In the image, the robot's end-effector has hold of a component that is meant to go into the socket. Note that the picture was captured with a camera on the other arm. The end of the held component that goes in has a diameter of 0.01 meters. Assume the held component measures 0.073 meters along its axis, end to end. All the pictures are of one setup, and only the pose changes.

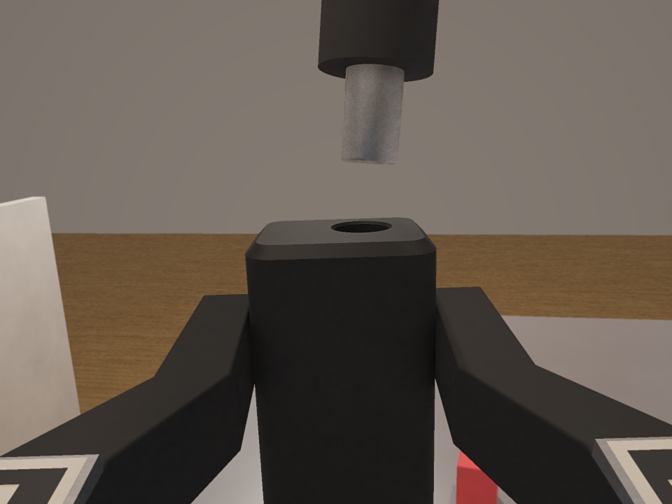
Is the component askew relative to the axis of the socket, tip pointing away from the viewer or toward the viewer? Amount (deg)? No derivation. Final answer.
7 degrees toward
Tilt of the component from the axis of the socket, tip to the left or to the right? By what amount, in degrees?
5 degrees left
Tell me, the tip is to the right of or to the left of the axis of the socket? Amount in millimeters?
1.6 mm right
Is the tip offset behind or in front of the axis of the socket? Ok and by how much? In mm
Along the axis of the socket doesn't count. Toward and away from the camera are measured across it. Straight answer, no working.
3.7 mm in front
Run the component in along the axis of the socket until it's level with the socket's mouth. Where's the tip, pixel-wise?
(370, 230)
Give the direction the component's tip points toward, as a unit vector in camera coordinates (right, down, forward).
[-0.06, 0.99, 0.12]

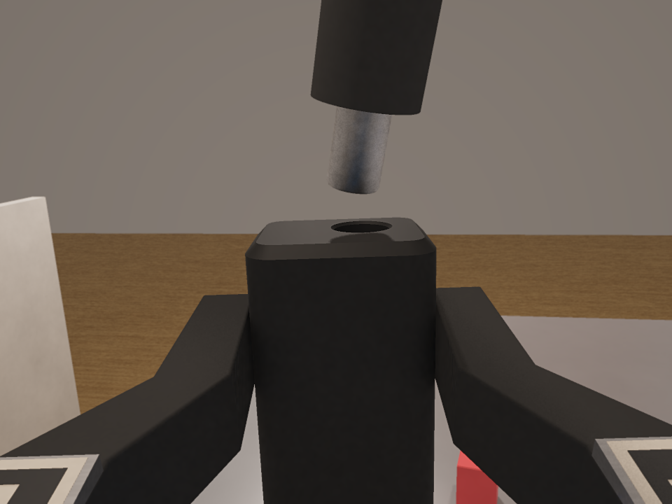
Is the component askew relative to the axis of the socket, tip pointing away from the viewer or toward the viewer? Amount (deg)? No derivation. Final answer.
10 degrees away
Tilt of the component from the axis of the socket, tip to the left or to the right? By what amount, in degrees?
10 degrees left
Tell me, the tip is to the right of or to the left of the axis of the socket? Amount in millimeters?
1.5 mm left
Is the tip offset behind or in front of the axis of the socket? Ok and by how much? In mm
3.4 mm behind
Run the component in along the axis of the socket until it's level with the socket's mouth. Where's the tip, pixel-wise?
(353, 223)
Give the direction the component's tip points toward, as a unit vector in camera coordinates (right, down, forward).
[-0.14, 0.90, 0.41]

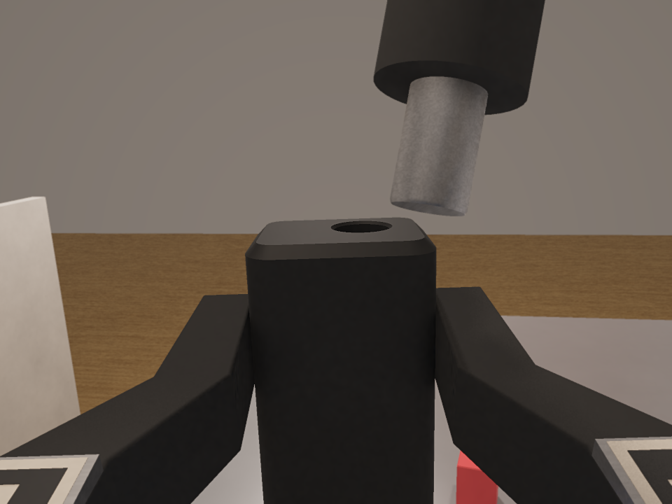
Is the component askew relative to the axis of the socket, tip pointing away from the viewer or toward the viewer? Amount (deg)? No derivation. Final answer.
16 degrees toward
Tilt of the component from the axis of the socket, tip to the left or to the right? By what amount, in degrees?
11 degrees left
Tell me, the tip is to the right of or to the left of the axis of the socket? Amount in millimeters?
10.0 mm right
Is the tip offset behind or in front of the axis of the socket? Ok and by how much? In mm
30.1 mm in front
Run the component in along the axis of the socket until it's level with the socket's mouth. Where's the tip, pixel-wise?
(427, 269)
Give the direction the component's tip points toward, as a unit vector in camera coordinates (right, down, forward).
[-0.18, 0.98, -0.01]

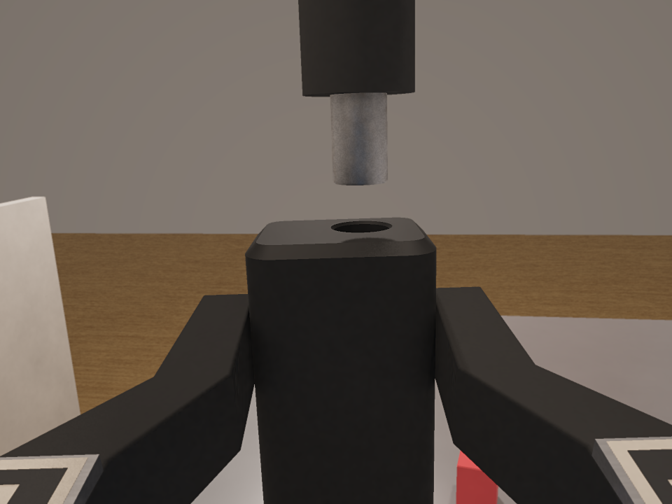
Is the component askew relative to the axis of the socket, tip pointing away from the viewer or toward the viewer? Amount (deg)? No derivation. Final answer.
0 degrees
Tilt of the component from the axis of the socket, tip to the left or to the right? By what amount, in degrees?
0 degrees
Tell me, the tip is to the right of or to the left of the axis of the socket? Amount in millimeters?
0.0 mm
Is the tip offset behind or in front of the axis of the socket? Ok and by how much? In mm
0.0 mm
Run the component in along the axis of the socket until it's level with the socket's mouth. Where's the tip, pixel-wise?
(361, 226)
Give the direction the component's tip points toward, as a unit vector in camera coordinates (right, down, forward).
[0.03, 0.97, 0.24]

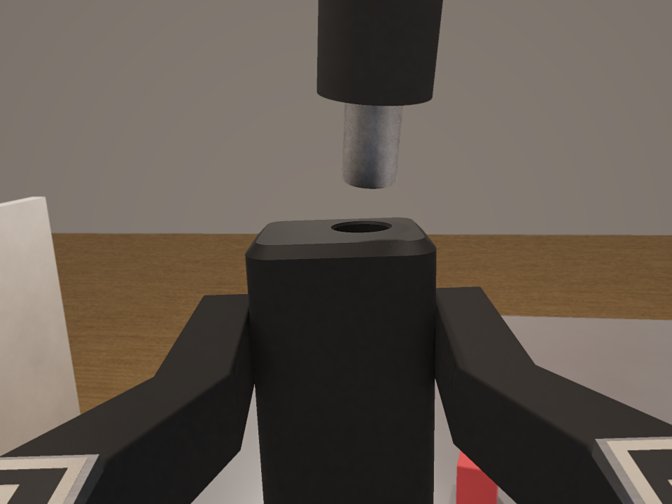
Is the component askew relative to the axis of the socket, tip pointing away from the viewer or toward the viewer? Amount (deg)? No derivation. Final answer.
13 degrees away
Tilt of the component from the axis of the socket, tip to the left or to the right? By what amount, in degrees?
4 degrees left
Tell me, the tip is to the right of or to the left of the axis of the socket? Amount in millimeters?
1.6 mm right
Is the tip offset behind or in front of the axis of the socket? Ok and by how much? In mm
0.7 mm behind
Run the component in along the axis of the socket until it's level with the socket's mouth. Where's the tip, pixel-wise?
(369, 225)
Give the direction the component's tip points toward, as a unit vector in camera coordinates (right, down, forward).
[-0.04, 0.89, 0.45]
